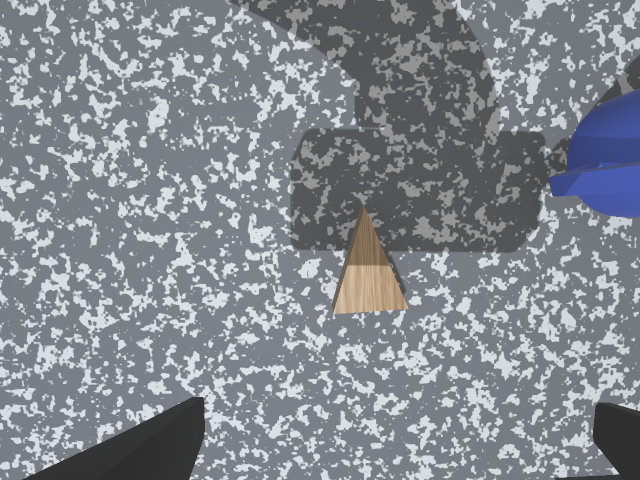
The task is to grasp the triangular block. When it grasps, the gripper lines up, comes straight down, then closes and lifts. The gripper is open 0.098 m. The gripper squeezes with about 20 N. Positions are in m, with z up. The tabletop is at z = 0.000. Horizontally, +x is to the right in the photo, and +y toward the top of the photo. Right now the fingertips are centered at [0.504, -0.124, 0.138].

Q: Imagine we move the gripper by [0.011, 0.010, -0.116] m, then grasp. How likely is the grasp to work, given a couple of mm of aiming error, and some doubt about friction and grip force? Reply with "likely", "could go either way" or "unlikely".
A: could go either way

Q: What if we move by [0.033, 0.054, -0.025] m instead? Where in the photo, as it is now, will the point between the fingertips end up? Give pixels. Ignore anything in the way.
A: [490, 202]

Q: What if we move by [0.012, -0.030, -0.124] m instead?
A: [368, 335]
